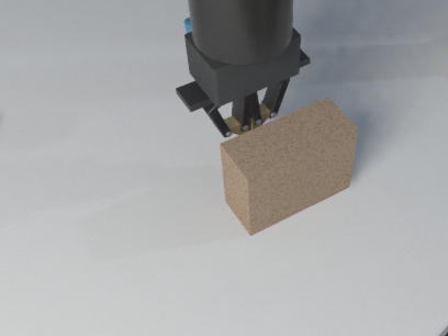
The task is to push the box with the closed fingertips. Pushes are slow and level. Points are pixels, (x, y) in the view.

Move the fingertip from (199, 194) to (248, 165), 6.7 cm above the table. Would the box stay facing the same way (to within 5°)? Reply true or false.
true
